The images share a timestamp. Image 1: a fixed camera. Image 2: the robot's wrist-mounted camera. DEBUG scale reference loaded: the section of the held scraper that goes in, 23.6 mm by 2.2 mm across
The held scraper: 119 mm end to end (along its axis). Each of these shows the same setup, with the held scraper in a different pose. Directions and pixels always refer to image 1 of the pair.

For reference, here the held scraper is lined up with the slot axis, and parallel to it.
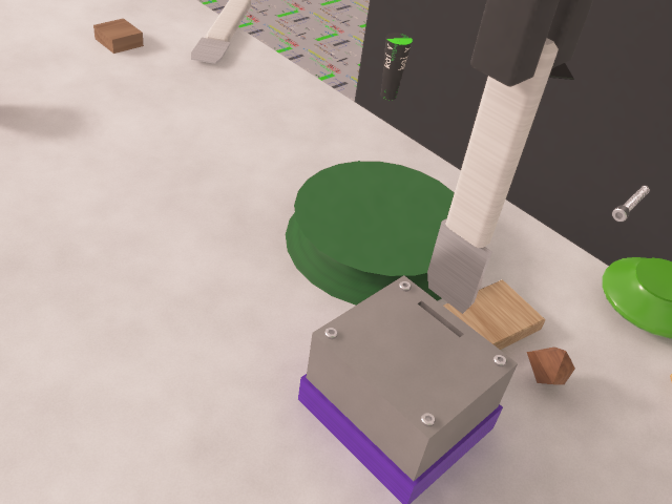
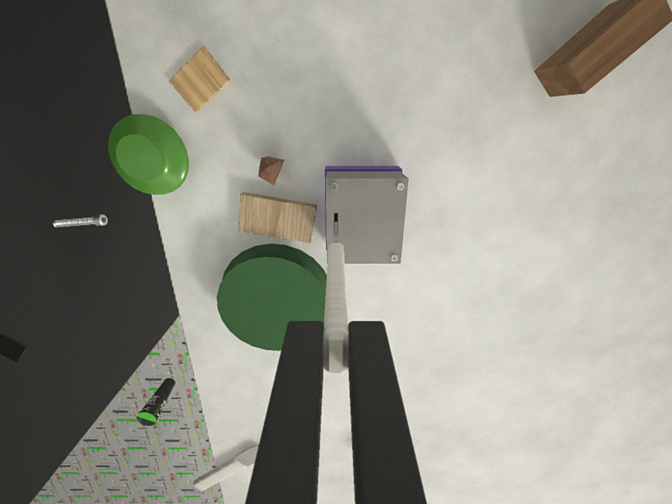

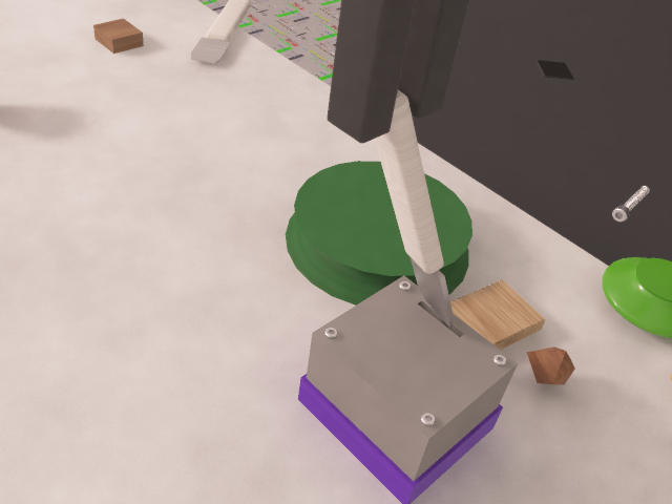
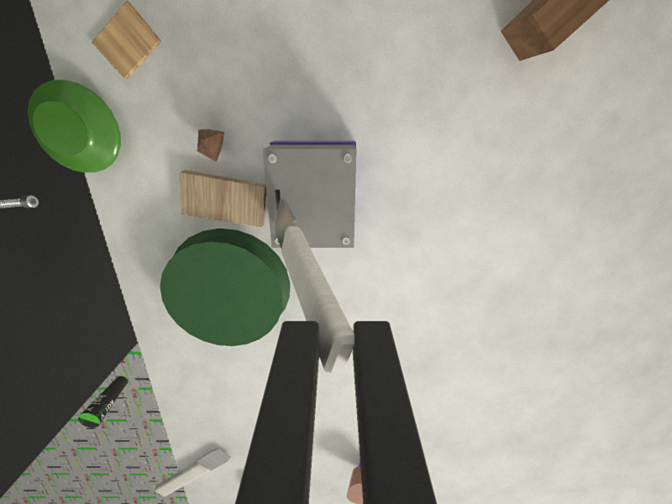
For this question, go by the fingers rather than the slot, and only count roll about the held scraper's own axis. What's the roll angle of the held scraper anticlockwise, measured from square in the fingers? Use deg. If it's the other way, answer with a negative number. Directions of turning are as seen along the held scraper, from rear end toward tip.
-16
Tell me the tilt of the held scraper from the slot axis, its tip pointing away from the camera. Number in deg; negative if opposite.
13
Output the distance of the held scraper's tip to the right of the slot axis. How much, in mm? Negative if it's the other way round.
-2

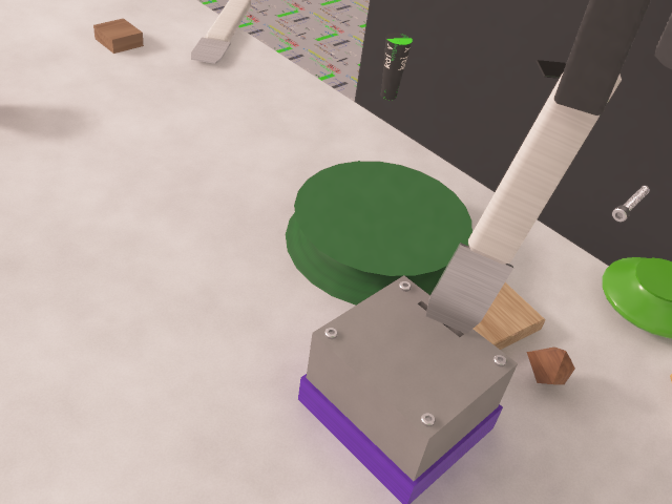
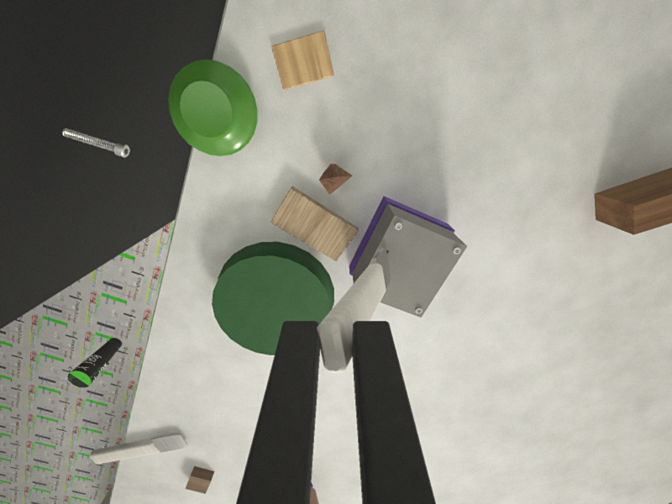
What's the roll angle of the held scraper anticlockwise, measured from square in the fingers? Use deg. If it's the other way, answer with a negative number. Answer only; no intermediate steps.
11
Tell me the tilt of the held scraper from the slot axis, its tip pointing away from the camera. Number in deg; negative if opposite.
-18
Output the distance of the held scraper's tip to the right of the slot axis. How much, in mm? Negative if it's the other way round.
3

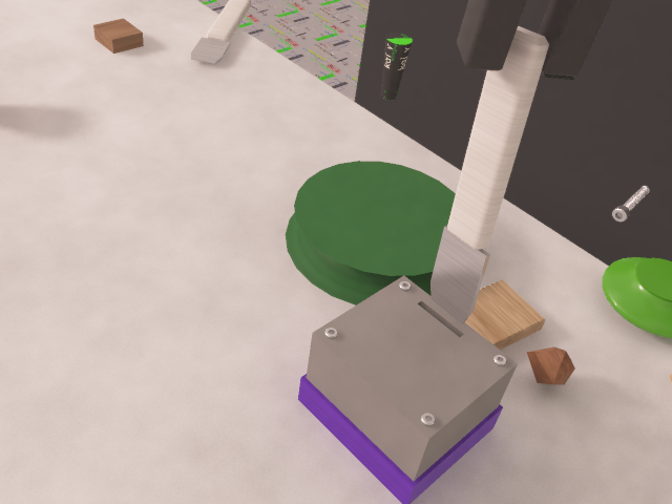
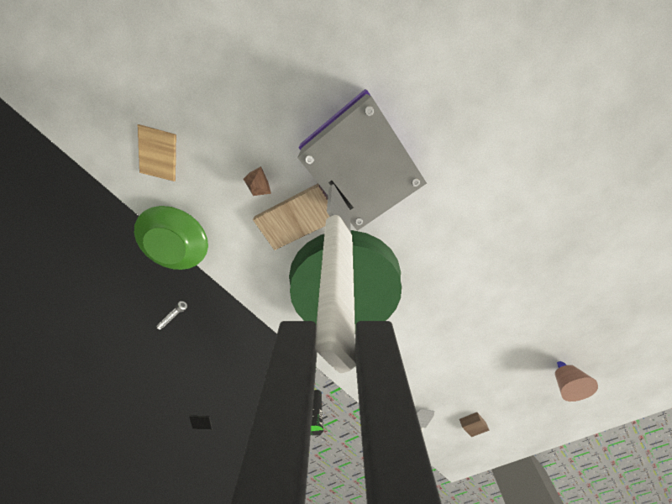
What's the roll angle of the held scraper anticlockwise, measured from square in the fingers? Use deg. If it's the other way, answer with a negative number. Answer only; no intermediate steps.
30
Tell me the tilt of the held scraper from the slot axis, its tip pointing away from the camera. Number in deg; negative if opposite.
-9
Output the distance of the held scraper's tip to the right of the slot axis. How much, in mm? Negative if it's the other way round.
2

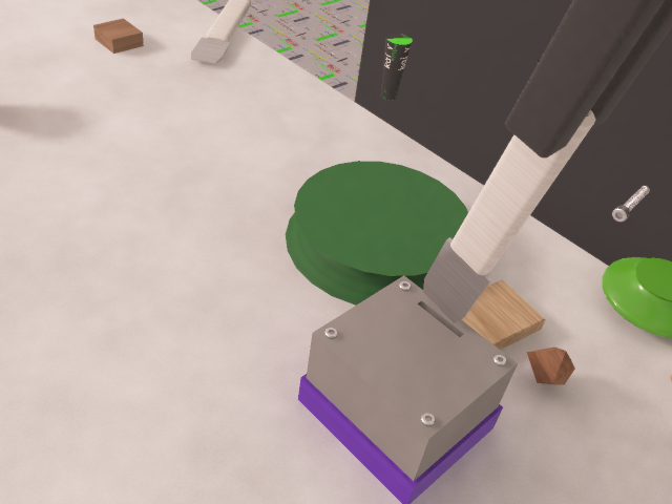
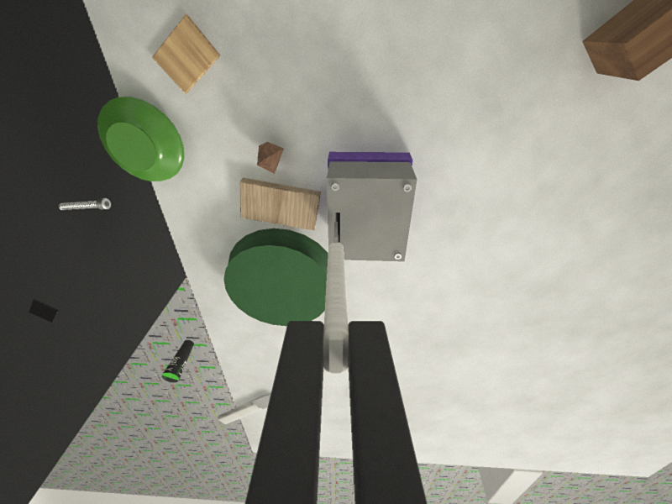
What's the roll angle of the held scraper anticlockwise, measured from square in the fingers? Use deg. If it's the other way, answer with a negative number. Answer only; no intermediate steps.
0
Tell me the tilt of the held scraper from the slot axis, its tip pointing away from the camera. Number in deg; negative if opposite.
9
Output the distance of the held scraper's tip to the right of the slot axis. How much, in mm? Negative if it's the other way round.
-2
